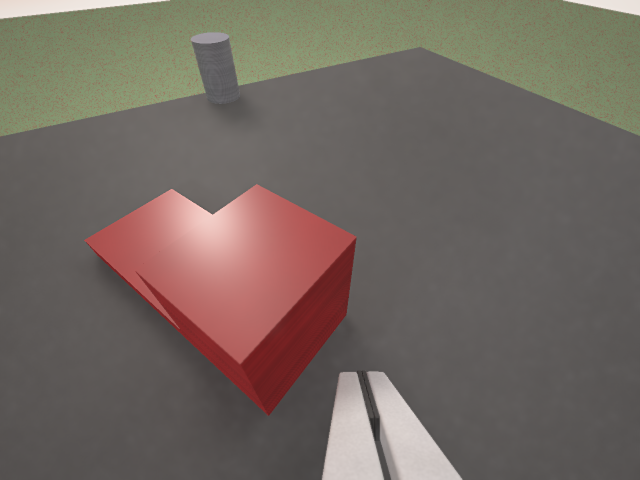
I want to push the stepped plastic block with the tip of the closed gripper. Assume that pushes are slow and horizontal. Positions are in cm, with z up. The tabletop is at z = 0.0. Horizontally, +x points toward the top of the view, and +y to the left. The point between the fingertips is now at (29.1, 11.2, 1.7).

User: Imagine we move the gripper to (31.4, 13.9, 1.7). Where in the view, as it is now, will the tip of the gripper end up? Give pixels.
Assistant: (294, 324)

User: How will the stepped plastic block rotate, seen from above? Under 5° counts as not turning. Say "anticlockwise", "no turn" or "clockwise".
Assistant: no turn
